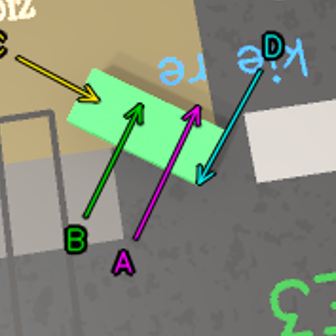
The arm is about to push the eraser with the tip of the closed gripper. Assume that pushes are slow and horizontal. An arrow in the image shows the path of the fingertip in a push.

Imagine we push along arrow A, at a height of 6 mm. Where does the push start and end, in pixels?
From (135, 238) to (197, 107)

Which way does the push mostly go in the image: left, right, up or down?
up

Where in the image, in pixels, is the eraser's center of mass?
(146, 127)

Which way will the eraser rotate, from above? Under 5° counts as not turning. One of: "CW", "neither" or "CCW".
CCW
